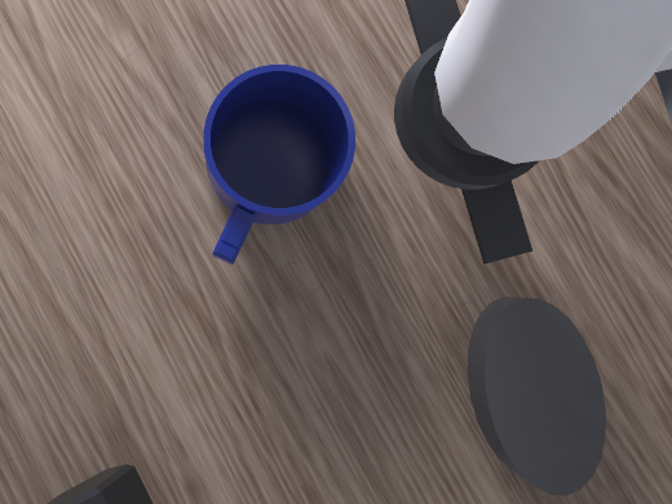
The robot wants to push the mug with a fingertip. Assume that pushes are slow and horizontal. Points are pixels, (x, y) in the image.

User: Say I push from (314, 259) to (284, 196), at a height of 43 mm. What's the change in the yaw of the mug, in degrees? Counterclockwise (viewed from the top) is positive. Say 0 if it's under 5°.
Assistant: 0
